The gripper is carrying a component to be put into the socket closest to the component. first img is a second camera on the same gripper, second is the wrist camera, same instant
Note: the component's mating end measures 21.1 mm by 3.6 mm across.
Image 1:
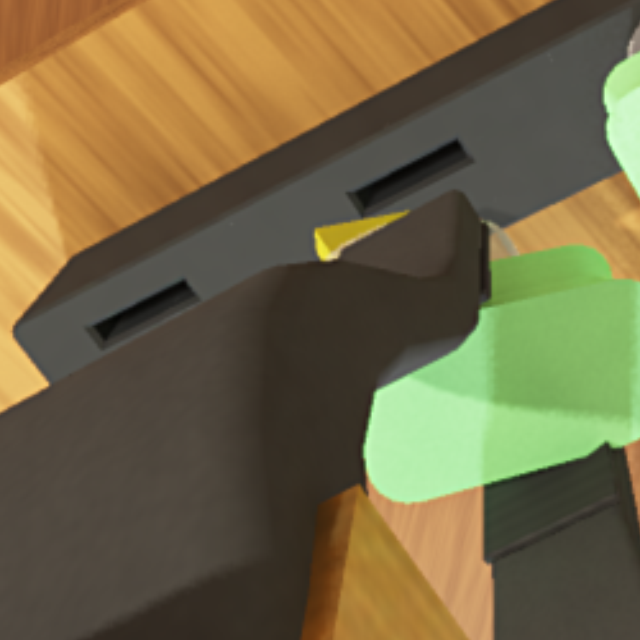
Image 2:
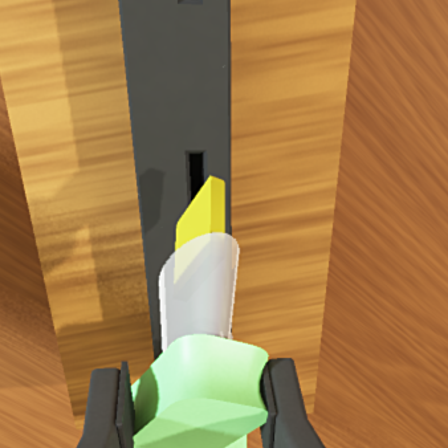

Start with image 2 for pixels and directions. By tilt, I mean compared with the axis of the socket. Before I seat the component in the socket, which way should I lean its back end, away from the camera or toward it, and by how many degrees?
Toward the camera, by 25 degrees.

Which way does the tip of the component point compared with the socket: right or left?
Right

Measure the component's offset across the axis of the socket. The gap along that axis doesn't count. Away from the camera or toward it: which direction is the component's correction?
Away from the camera.

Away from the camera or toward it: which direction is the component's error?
Toward the camera.

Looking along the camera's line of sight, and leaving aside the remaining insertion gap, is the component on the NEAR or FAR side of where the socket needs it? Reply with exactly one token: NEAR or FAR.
NEAR

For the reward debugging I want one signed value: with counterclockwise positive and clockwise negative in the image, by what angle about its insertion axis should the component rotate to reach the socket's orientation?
27°

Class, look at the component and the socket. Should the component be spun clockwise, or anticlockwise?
anticlockwise

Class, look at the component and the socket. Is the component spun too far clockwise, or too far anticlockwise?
clockwise

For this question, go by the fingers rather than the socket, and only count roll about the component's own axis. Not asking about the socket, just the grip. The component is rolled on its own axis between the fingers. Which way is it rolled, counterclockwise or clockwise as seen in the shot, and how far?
Clockwise, 26°

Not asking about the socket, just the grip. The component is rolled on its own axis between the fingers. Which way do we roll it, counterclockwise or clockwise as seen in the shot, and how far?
Counterclockwise, 26°
